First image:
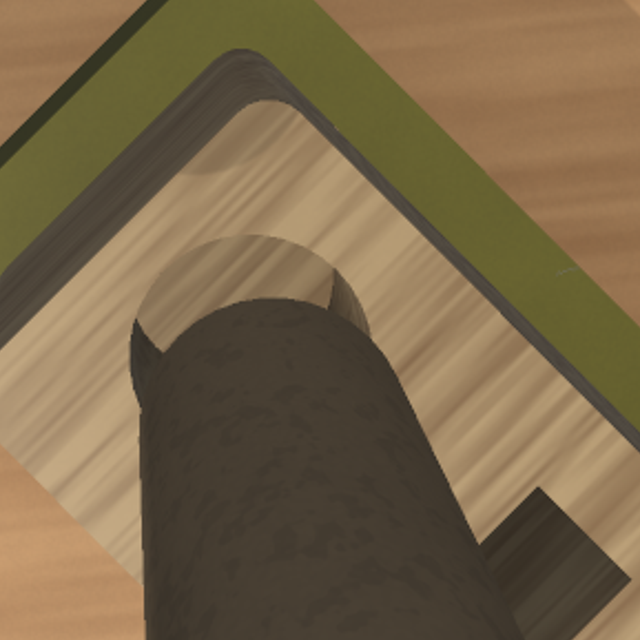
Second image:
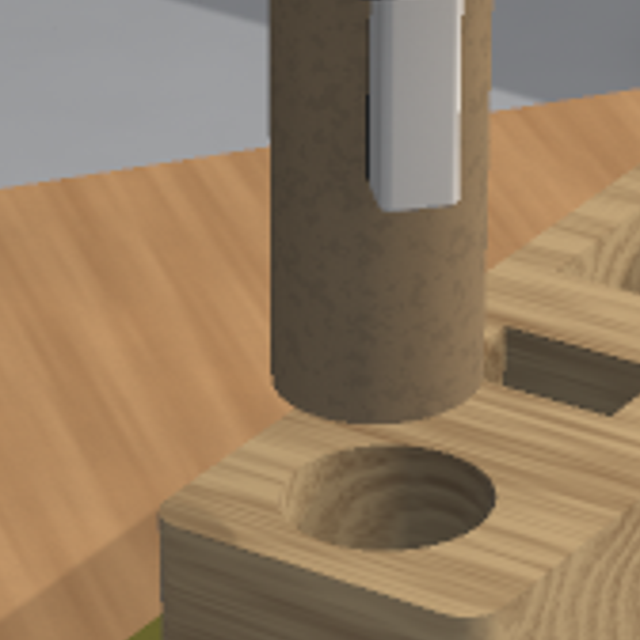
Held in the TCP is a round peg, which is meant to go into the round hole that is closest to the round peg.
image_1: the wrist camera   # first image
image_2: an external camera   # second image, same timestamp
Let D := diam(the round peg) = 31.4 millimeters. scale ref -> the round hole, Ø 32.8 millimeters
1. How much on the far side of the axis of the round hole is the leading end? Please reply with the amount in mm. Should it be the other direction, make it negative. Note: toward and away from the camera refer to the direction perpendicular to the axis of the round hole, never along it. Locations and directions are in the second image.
-0.3
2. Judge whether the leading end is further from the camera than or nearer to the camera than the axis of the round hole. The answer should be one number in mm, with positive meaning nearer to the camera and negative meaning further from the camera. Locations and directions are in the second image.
+0.3
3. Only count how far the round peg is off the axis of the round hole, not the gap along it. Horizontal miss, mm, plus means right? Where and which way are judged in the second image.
-1.6 mm
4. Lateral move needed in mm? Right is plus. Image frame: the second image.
1.6 mm
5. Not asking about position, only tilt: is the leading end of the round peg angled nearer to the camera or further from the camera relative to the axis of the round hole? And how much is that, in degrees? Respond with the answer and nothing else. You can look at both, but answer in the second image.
1 degree further
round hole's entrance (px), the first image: (250, 356)
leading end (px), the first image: (274, 433)
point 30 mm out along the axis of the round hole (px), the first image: (286, 494)
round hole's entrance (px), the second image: (387, 497)
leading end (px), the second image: (377, 373)
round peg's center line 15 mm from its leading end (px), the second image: (377, 283)
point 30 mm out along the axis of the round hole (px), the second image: (388, 319)
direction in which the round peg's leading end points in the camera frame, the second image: [0.08, 0.80, 0.60]
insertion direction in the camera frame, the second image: [0.08, 0.80, 0.59]
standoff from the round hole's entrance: 21.2 mm
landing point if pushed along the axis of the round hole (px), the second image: (376, 498)
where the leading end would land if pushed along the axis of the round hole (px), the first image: (250, 344)
